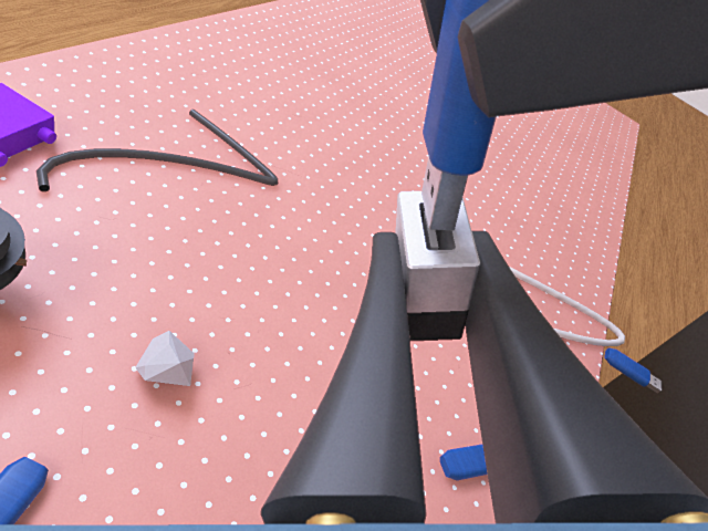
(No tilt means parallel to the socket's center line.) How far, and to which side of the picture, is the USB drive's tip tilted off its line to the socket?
4° to the left

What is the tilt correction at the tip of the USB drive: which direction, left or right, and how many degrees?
Right, 4°

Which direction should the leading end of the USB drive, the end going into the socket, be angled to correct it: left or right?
right

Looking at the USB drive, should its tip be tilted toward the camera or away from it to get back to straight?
away

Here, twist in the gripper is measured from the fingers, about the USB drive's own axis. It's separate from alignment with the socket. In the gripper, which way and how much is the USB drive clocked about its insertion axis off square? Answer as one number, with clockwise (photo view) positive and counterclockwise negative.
7°

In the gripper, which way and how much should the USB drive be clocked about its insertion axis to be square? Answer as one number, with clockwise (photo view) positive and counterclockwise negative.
-7°

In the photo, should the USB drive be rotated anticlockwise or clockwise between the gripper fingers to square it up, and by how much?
It should be rotated 7° anticlockwise between the fingers.
